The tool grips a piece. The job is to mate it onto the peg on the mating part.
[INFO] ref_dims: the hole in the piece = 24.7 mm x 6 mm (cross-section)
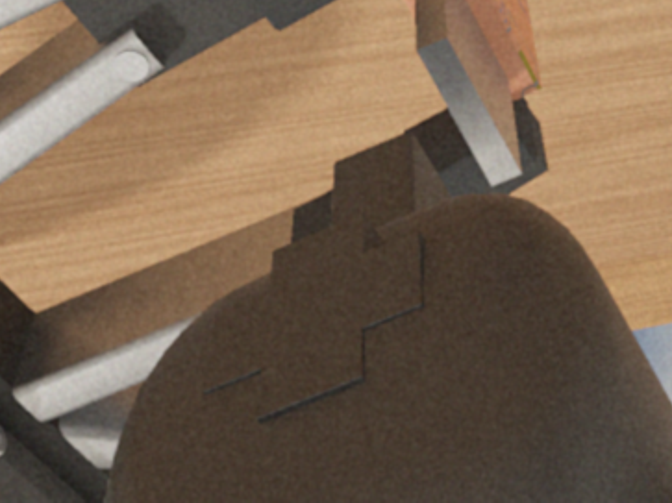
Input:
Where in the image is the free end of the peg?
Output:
[470, 114]
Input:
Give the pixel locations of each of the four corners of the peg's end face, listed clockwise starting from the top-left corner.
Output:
[415, 50], [447, 37], [521, 174], [491, 185]
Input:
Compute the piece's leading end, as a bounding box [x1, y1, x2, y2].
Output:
[331, 128, 515, 330]
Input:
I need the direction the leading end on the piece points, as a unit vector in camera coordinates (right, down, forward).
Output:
[-0.11, -0.48, 0.87]
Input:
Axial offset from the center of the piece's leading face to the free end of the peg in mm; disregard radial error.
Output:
18.6 mm
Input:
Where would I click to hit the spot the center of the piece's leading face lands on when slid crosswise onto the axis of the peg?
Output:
[478, 207]
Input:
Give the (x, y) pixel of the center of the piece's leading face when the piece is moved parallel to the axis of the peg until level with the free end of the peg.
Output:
[423, 138]
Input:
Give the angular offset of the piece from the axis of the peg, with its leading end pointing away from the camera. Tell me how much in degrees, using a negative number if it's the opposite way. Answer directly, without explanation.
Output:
-1
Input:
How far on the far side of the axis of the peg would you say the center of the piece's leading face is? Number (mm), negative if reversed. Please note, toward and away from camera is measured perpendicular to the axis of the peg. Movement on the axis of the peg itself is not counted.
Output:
3.2
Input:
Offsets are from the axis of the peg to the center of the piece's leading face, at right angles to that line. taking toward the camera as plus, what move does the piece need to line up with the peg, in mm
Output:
+3.2 mm
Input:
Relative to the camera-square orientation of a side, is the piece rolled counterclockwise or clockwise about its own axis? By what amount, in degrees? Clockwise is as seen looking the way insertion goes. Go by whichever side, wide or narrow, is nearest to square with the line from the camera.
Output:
counterclockwise, 24°
